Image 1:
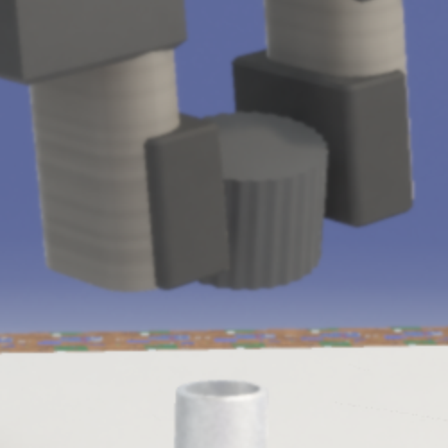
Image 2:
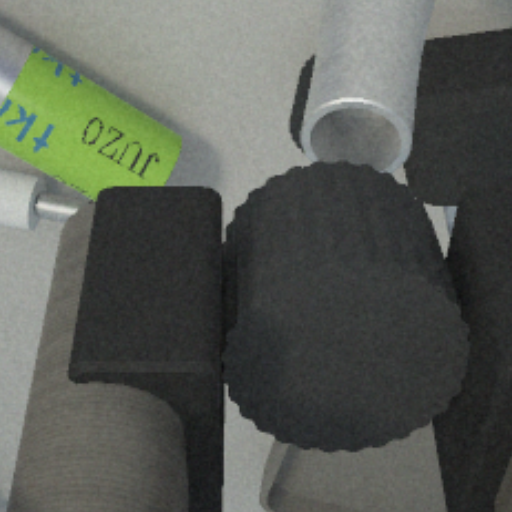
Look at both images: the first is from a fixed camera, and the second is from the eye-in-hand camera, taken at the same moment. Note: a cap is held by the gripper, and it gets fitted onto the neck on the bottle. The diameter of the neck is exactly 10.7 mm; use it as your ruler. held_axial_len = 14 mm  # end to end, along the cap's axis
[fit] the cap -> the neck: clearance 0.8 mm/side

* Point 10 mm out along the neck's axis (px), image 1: x=224, y=304
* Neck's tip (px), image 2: x=355, y=142
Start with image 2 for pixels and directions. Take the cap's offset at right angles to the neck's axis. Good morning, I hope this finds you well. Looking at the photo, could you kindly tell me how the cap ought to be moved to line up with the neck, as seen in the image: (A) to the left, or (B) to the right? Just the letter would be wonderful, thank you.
B
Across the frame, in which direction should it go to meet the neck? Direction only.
right
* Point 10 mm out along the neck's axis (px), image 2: x=343, y=218
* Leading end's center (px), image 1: x=243, y=252
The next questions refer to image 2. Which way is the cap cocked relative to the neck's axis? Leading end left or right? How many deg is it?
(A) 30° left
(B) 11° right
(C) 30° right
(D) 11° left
D
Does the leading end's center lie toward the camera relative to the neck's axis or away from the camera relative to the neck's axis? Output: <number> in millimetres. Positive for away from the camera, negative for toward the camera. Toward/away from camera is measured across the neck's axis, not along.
-2.1
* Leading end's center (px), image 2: x=327, y=254
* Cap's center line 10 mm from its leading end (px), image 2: x=340, y=329
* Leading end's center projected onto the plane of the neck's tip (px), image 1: x=239, y=390
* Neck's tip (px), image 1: x=222, y=388
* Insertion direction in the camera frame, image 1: [-0.04, 1.00, 0.07]
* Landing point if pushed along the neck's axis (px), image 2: x=348, y=125
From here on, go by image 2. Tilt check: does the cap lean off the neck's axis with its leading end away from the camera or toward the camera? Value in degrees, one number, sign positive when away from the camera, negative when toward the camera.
17
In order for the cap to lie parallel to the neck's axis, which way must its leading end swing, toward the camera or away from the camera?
Toward
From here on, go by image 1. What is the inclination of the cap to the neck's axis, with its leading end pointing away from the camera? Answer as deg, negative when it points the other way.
20
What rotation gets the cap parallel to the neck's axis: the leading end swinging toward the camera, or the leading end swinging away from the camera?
Toward
